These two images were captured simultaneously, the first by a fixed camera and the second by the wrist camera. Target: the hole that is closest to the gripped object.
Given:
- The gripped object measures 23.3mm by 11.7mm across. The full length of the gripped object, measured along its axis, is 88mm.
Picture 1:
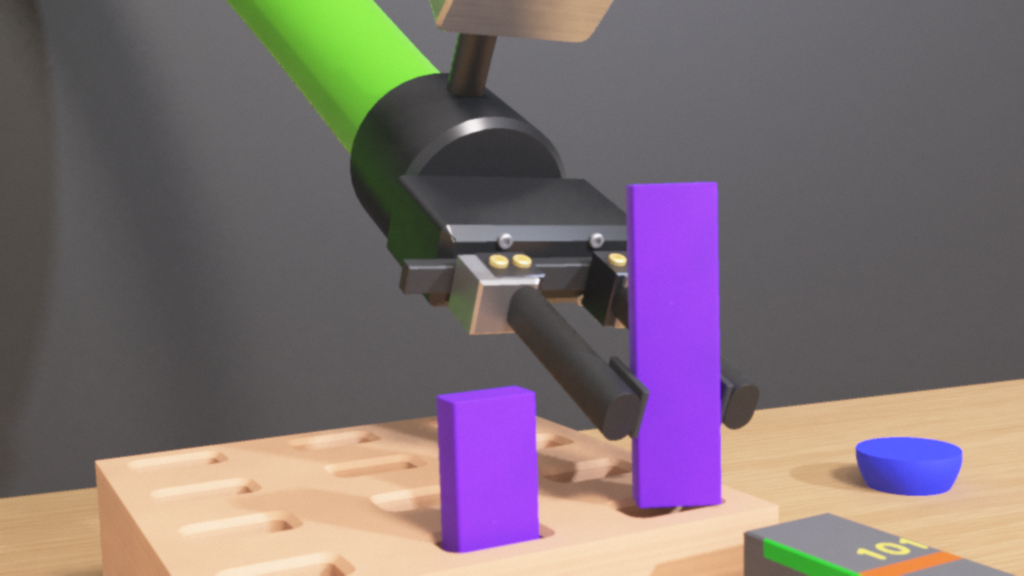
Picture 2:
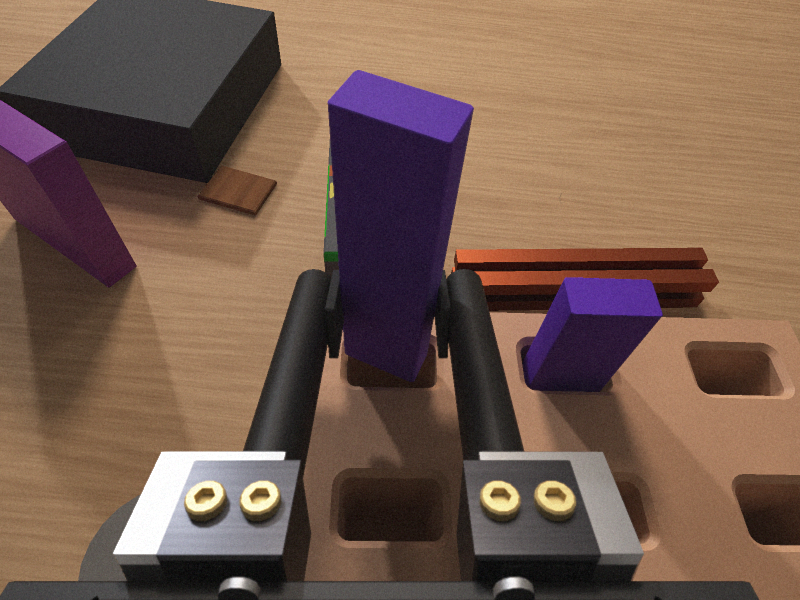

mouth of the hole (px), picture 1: (665, 502)
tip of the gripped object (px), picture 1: (676, 500)
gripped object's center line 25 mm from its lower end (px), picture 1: (674, 412)
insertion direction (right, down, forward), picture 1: [0.03, 0.99, 0.10]
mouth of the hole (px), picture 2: (392, 360)
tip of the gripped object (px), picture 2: (386, 353)
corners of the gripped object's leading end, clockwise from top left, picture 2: (360, 324), (428, 352), (413, 383), (343, 353)
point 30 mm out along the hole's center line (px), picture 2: (397, 305)
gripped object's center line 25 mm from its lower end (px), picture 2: (388, 307)
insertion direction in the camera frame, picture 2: [-0.05, 0.57, 0.82]
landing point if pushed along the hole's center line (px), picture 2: (385, 354)
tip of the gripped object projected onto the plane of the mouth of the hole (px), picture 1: (676, 503)
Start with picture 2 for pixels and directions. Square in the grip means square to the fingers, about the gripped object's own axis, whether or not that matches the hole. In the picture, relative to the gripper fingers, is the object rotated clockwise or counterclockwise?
It's rotated clockwise.
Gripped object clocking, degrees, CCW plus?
-24.2°
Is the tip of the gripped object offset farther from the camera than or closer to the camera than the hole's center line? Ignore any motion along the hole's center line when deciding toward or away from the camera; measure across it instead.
farther
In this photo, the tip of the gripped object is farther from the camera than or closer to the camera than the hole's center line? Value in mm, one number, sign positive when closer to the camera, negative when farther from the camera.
-2.1
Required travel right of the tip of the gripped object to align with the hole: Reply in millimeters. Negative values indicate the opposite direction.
2.2
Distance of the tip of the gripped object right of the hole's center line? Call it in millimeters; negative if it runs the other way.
-2.2
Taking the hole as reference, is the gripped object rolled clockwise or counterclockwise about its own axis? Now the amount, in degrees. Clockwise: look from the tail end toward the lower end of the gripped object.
24.2° clockwise
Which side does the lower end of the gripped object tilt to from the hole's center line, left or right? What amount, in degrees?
0.0°
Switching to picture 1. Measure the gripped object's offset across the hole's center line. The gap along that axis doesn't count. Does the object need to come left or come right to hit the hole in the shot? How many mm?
Left, 2.9 mm
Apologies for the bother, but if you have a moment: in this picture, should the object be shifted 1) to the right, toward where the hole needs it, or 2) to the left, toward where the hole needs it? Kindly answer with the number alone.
2
